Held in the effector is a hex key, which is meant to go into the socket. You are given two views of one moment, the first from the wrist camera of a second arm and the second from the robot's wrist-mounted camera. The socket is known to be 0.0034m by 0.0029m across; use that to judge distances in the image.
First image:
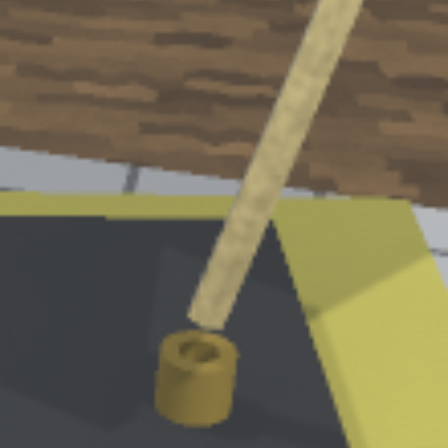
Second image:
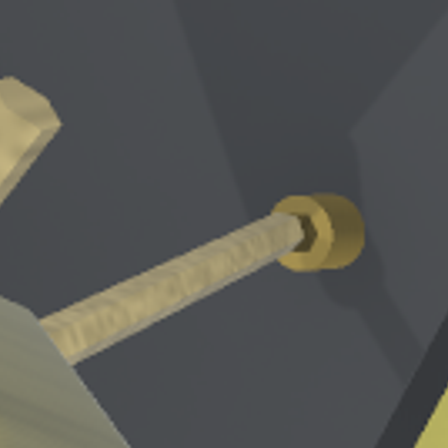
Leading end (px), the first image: x=205, y=319
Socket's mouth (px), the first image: x=199, y=351
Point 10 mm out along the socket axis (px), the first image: x=213, y=235
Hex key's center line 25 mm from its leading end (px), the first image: x=329, y=28
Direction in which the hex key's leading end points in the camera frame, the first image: [-0.34, 0.83, 0.44]
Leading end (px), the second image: x=285, y=231
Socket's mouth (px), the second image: x=299, y=233
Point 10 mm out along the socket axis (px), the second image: x=222, y=237
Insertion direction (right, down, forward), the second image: [0.71, 0.07, 0.70]
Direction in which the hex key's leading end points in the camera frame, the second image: [0.55, -0.05, 0.84]
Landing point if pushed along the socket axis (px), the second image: x=303, y=230
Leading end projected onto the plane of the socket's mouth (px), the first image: x=201, y=348
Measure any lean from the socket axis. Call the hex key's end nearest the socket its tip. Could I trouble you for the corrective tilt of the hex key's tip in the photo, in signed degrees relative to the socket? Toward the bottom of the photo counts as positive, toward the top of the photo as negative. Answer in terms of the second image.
+9°
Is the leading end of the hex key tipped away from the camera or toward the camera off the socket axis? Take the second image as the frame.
Away
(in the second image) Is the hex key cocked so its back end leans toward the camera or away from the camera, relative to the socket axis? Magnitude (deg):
Toward, 11°
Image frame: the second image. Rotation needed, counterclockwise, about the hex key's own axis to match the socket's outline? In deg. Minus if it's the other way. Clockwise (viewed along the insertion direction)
+14
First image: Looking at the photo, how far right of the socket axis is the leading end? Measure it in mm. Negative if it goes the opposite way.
+0.1
